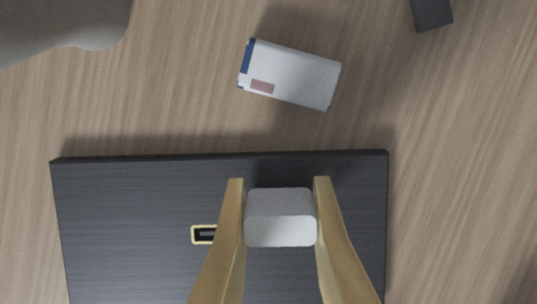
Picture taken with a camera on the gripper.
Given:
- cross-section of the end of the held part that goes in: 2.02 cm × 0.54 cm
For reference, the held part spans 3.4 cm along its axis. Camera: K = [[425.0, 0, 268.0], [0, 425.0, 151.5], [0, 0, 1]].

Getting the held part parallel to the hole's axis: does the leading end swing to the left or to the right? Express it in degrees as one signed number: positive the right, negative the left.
0
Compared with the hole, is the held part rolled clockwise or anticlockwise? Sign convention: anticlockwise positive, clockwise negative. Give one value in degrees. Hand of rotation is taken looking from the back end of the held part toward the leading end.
0
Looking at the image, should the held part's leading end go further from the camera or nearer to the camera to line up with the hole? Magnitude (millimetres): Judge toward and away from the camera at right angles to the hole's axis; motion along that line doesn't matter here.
19.6 mm further
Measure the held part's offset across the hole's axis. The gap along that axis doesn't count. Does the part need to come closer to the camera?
No.
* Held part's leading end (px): [279, 194]
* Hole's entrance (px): [220, 234]
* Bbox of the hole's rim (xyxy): [193, 226, 248, 241]
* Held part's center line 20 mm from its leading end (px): [279, 214]
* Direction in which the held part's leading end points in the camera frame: [0.02, -0.22, 0.98]
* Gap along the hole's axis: 1.0 mm
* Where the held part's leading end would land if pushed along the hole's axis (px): [279, 193]
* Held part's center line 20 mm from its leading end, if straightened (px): [280, 214]
